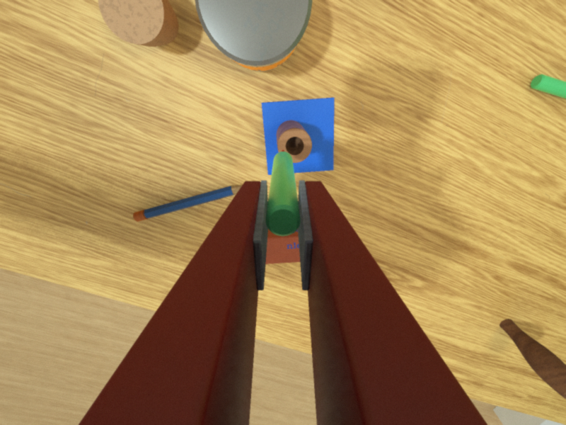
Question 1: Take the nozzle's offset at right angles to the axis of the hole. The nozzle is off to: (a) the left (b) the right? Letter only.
a
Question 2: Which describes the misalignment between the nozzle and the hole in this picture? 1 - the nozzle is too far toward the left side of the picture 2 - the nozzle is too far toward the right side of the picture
1
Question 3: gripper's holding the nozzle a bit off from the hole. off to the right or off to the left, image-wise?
to the left
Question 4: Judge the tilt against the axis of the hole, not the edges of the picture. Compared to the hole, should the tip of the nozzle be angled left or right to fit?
Left.
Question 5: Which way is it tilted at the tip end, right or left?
right
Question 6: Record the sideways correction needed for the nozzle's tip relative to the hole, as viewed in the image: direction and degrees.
Left, 2°
